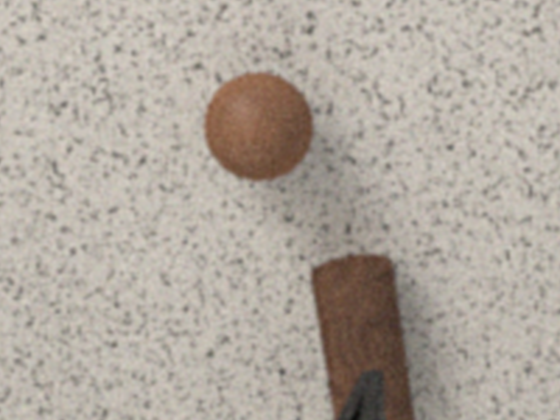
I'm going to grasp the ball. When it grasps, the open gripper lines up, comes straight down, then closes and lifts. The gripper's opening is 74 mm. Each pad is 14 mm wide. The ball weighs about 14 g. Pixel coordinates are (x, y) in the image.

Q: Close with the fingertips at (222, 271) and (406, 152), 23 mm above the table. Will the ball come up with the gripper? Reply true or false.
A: false
